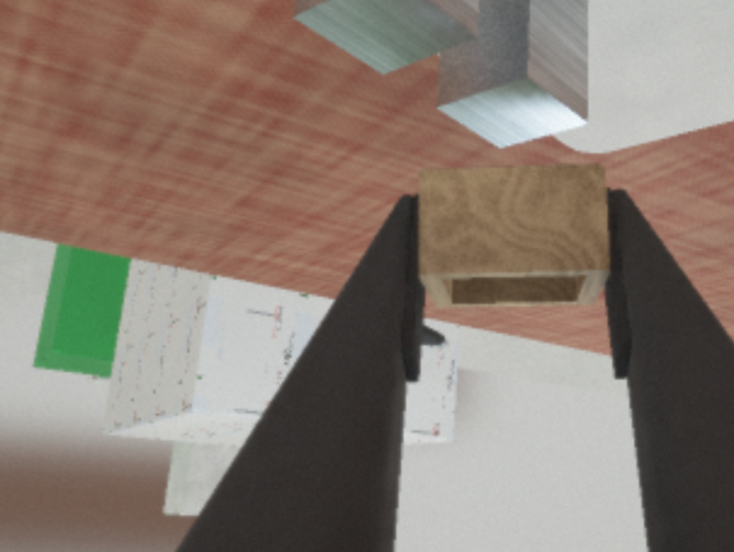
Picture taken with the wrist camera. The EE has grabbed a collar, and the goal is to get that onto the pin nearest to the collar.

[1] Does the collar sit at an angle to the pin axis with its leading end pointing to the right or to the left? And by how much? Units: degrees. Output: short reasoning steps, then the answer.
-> Leading end at (511, 194)
10 mm back along its center line: (513, 249)
If it were straight, that would be at (509, 248)
The difference has a component of 3.3 px to the right
At about 5.82 px/mm, that's 3.3 / 5.82 = 0.6 mm
Its tail end leans asin(0.6 / 10) = 3° that way, so its leading end points to the left
Final answer: 3° left

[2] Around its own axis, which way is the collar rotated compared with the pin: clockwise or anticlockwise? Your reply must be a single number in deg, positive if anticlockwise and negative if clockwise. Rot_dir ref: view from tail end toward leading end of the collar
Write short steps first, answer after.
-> Across its leading end, its midline runs from (427, 196) to (597, 191)
Matched to the pin, that would run from (446, 210) to (586, 176)
So it's rolled about 35° clockwise
Final answer: -35

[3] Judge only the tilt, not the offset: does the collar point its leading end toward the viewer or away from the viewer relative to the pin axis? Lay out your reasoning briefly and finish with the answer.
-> Leading end at (511, 194)
10 mm back along its center line: (513, 249)
If it were straight, that would be at (509, 248)
The difference has a component of 1.4 px away from the viewer
At about 1.84 px/mm, that's 1.4 / 1.84 = 0.8 mm
Its tail end leans asin(0.8 / 10) = 5° that way, so its leading end points toward the viewer
Final answer: toward

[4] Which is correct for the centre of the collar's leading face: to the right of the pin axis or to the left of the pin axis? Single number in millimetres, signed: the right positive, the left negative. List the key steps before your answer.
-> Leading end at (511, 194), pin at (512, 115)
Gap along the axis ≈ 14.9 mm
Pushed straight on, it lands at (514, 117)
Its miss has a component of 2.3 px to the right
Scale that way ≈ 5.58 px/mm
Offset = 2.3 / 5.58 = 0.4 mm
Final answer: +0.4

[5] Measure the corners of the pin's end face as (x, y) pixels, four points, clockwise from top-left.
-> (436, 107), (527, 77), (587, 123), (500, 148)

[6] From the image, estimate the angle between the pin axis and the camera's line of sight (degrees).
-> 63

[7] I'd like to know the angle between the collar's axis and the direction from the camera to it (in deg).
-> 72

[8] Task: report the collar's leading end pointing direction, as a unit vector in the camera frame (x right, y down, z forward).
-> [-0.01, -0.98, 0.21]
